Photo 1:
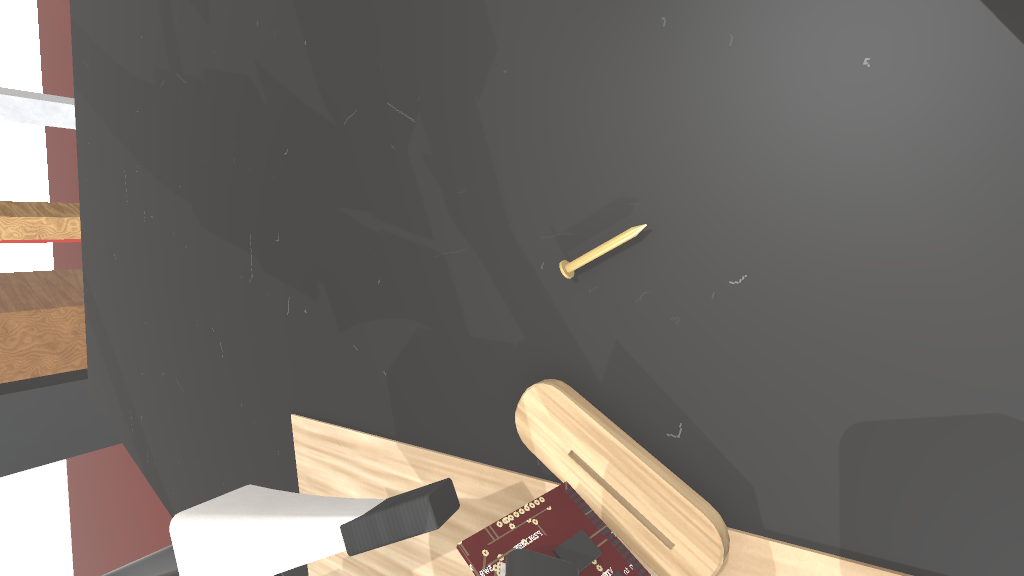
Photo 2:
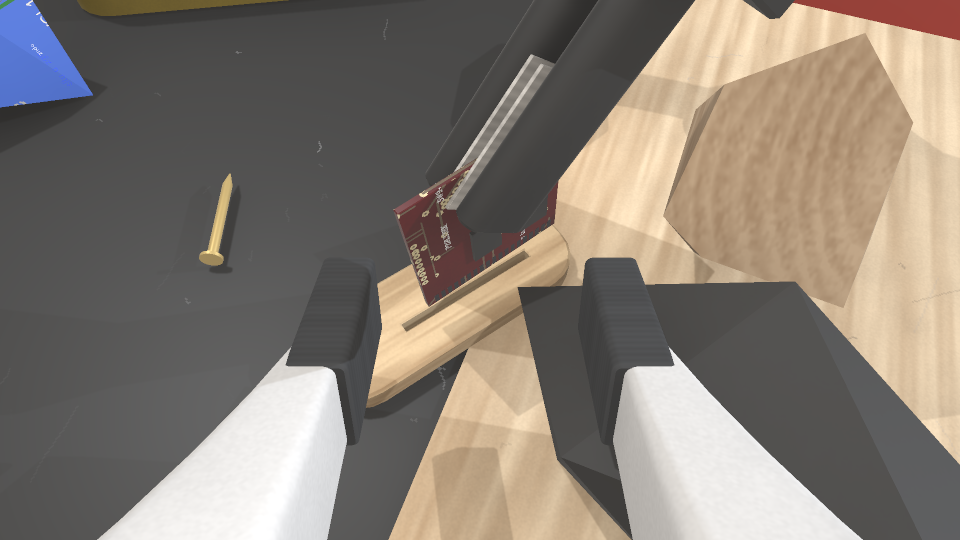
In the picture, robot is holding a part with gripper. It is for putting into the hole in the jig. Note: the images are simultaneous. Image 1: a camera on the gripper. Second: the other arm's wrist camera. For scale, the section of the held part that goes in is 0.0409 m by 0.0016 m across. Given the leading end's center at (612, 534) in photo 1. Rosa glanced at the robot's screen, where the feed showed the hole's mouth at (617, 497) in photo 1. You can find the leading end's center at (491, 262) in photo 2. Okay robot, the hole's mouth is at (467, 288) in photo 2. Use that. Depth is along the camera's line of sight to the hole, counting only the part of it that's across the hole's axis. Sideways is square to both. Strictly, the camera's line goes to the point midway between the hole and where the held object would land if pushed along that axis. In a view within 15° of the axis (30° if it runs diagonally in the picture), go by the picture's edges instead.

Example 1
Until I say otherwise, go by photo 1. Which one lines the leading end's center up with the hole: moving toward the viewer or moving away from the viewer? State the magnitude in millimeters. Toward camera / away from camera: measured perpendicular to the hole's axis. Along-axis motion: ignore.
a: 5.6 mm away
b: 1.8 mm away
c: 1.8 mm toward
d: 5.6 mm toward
c

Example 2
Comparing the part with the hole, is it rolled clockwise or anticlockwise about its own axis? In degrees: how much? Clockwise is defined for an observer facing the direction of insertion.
0 degrees

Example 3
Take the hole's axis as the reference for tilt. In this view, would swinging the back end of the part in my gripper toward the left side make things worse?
Yes

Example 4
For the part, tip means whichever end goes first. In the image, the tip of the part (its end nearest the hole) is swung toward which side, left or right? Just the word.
right

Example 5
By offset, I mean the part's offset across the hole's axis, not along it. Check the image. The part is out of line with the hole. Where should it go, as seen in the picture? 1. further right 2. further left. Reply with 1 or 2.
2

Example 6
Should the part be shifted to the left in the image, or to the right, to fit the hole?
It should be shifted to the left.
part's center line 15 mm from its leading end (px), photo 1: (583, 557)
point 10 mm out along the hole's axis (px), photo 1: (602, 511)
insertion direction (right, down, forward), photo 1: [0.61, -0.10, 0.78]
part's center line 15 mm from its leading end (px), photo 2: (488, 234)
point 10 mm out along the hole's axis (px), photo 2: (467, 270)
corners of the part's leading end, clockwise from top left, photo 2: (426, 302), (550, 220), (553, 224), (429, 306)
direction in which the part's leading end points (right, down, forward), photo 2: [0.06, 0.44, 0.90]
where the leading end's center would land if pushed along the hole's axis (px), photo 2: (490, 284)
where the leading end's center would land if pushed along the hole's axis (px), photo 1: (628, 516)

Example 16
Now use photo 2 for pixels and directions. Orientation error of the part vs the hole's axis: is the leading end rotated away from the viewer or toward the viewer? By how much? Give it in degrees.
away, 5 degrees

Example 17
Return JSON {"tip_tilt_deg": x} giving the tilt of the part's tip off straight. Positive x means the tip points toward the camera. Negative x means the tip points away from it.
{"tip_tilt_deg": -5}
